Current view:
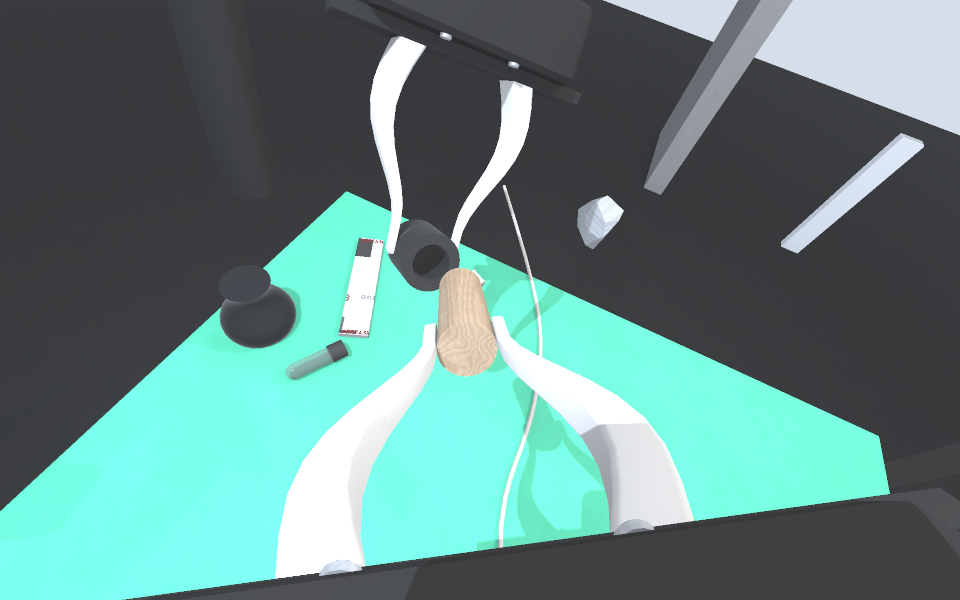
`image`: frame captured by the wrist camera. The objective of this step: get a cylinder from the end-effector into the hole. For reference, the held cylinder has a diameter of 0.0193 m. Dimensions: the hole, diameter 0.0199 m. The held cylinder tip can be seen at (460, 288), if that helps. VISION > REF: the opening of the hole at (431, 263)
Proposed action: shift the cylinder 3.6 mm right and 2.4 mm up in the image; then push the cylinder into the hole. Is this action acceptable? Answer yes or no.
No. That move goes the wrong way. Swing the cylinder's back end 20 degrees right and 7 degrees down in the image, pivoting on its tip. Move the cylinder 3.6 mm left and 2.4 mm up in the image. Then push it straight in.
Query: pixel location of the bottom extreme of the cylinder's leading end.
(460, 307)
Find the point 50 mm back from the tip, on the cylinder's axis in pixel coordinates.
(465, 332)
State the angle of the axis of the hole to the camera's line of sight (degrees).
27 degrees
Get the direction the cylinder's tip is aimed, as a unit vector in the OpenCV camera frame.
[-0.08, -0.34, 0.94]
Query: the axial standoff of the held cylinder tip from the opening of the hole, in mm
29.4 mm
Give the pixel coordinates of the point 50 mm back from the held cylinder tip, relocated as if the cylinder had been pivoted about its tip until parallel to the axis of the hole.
(513, 340)
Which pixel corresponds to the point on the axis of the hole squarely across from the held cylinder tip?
(452, 284)
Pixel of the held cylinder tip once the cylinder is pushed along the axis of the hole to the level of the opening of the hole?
(438, 266)
